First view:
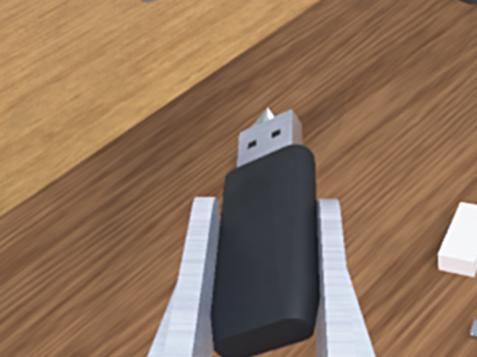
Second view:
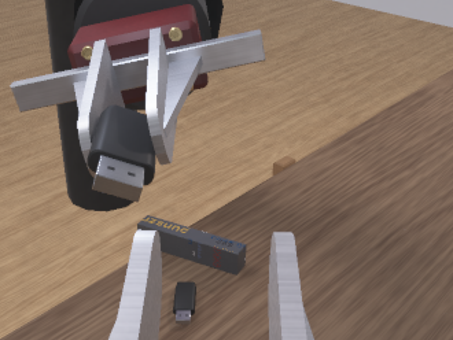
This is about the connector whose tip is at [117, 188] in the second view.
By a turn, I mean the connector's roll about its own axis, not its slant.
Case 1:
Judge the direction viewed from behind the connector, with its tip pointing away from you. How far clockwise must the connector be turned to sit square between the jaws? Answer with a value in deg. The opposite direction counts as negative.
+30.8
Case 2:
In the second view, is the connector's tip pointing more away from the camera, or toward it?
Toward
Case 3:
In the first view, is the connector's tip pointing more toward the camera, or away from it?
Away
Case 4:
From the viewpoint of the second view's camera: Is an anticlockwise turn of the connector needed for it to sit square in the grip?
Yes
